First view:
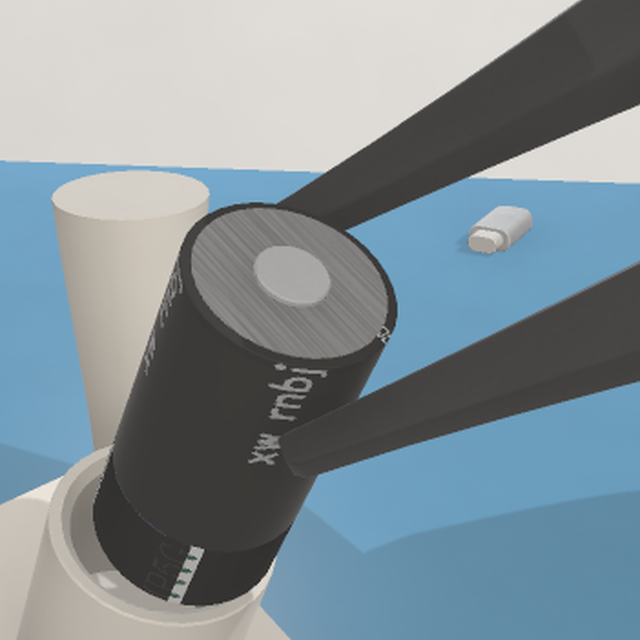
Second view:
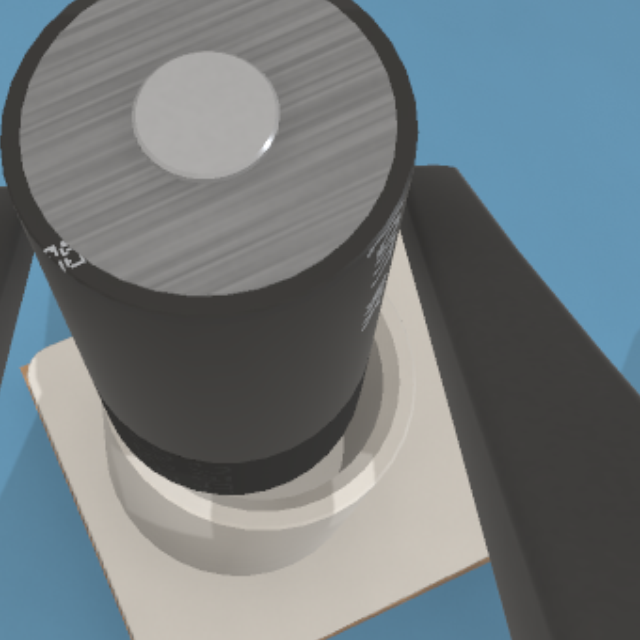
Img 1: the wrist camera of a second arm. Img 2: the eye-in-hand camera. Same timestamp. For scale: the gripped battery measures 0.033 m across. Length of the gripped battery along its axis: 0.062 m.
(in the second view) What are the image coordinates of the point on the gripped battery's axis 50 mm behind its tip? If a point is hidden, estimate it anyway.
[212, 183]

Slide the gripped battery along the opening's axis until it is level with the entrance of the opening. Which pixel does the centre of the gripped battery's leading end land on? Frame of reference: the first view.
[178, 544]

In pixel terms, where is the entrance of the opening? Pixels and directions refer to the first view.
[165, 525]

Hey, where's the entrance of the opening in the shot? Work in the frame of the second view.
[258, 368]

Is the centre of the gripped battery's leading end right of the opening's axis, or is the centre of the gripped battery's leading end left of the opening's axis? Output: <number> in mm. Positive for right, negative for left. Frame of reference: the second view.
-4

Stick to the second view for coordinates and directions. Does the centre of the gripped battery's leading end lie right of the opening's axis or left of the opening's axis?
left

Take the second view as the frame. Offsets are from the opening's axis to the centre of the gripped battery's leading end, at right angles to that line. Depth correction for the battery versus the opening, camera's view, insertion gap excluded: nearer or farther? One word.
farther

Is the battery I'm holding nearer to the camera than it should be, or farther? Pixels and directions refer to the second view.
It's nearer than it should be.

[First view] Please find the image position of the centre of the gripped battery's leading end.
[186, 521]

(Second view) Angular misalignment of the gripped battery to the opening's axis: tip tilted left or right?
right

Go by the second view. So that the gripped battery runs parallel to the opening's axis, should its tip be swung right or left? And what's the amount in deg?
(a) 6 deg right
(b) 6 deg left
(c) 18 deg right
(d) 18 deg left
b

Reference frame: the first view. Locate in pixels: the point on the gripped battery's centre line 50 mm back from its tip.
[269, 329]

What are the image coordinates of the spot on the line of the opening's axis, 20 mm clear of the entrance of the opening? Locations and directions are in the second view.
[275, 314]

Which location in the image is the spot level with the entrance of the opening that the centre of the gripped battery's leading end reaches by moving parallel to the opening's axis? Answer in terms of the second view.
[226, 378]

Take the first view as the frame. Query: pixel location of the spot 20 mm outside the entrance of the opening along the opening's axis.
[190, 448]

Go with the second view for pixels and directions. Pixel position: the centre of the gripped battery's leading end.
[229, 363]
